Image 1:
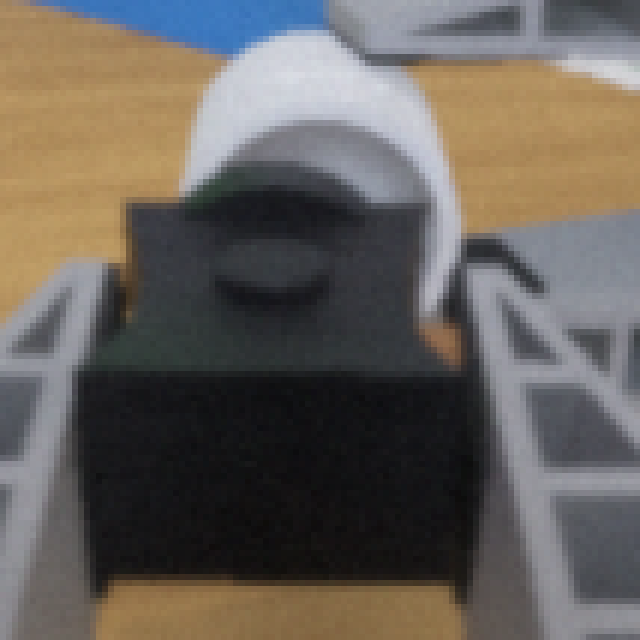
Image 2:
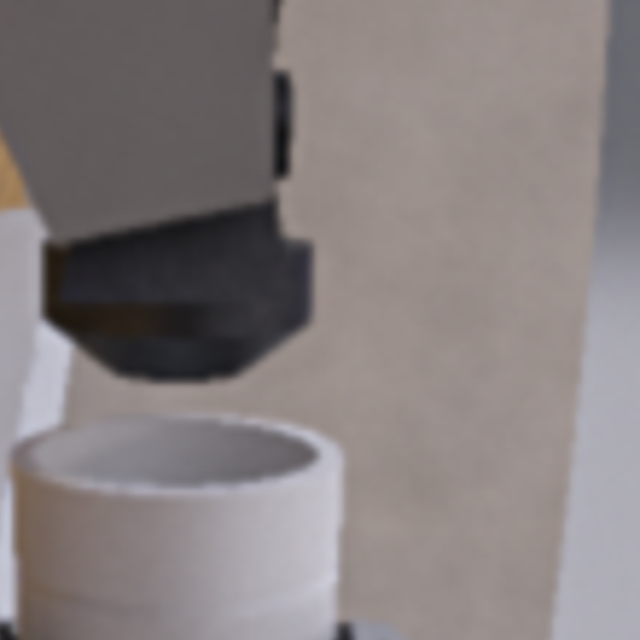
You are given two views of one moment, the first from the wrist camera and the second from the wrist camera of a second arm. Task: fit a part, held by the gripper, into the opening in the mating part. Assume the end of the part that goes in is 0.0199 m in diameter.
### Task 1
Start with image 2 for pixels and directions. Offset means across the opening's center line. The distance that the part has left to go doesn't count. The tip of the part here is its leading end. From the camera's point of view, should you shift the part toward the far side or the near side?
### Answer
The near side
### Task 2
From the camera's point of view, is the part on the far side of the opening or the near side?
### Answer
The far side
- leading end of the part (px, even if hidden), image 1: [274, 258]
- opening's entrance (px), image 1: [318, 235]
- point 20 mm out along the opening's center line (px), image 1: [322, 340]
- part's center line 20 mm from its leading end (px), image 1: [271, 372]
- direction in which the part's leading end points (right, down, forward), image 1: [0.04, -0.51, 0.86]
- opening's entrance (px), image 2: [175, 449]
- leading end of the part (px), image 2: [176, 370]
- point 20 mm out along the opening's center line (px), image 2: [177, 176]
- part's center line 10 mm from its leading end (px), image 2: [177, 238]
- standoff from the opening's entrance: 0.0052 m
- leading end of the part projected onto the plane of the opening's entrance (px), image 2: [176, 437]
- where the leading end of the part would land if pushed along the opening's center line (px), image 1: [275, 234]
